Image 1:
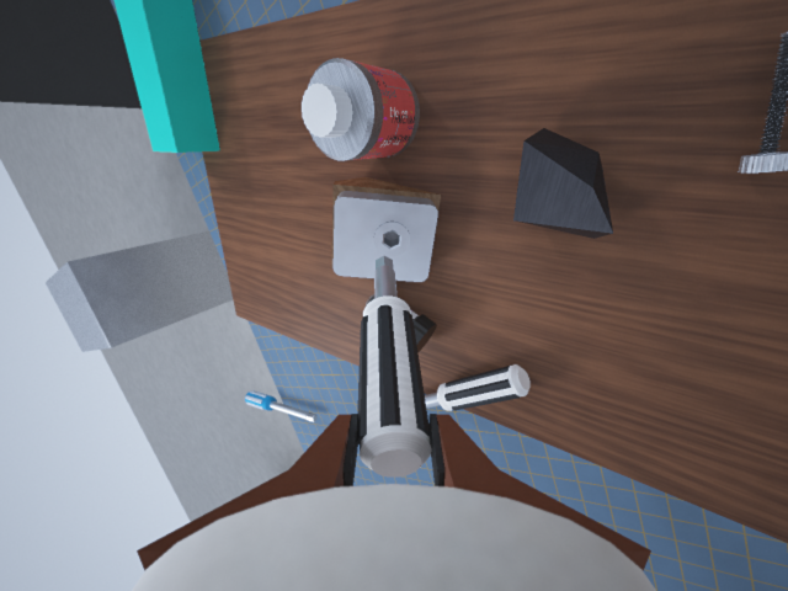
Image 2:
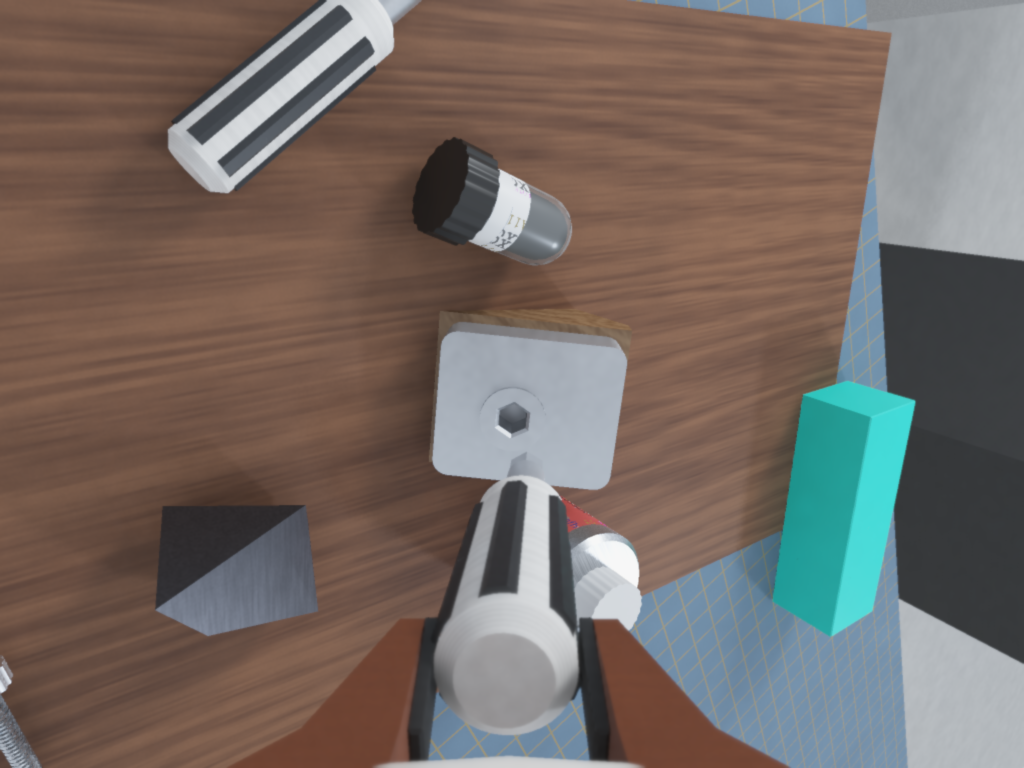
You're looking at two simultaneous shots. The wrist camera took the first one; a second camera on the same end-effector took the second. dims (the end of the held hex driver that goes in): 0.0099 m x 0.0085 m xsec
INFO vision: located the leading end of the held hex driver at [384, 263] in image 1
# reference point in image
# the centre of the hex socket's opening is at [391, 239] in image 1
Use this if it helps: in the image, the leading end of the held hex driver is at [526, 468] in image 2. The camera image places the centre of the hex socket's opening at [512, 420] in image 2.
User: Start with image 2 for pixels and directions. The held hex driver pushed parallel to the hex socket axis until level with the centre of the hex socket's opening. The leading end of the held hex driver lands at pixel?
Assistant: [527, 423]
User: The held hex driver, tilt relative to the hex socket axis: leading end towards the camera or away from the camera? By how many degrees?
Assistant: Away, 7°
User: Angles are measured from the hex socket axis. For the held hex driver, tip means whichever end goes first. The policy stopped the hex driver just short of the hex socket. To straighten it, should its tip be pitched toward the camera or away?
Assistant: Its tip should be pitched toward the camera.
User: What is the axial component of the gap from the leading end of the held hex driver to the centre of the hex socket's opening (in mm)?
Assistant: 38.4 mm
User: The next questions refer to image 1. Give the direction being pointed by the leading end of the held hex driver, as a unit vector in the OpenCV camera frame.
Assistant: [-0.05, -0.58, 0.81]
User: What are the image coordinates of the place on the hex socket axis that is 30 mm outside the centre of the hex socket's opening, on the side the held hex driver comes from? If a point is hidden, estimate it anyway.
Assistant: [393, 259]
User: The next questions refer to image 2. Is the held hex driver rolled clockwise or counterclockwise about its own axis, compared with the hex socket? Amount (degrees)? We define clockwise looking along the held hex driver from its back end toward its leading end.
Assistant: Counterclockwise, 6°
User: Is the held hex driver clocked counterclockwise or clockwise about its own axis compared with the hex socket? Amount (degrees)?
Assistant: Counterclockwise, 6°
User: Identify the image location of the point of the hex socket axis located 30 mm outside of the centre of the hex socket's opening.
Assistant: [510, 453]
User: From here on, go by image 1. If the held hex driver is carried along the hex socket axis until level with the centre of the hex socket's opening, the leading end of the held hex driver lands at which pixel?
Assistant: [383, 238]
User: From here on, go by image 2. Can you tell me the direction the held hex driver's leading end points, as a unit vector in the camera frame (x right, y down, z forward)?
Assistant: [0.05, -0.15, 0.99]
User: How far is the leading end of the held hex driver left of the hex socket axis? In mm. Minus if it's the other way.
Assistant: -4.8
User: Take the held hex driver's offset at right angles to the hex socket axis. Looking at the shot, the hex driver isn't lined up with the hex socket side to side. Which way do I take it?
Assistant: Left
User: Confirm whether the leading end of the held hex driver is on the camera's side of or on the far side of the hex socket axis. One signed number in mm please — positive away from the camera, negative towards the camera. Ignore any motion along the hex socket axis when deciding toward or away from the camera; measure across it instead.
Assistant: 1.0
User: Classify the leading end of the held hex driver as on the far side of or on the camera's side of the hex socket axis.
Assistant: Far side
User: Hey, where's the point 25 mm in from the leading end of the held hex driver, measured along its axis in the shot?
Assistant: [524, 495]
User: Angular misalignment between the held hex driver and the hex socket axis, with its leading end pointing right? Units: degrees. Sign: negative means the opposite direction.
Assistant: 2
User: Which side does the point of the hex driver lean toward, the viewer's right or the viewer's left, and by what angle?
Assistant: The viewer's right, 2°
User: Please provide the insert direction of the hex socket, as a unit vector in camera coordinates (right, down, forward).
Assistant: [0.03, -0.27, 0.96]
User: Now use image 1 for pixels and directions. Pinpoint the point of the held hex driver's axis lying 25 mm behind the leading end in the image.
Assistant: [385, 292]
